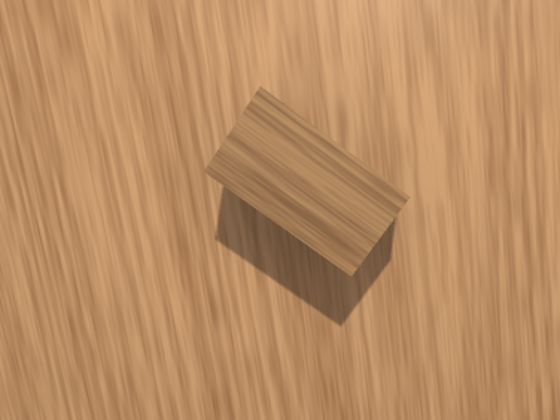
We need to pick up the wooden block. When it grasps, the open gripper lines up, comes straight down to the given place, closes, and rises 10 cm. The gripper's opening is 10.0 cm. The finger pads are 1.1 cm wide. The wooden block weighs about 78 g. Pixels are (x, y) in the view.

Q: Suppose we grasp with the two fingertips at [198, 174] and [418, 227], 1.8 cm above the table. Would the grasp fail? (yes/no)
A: no
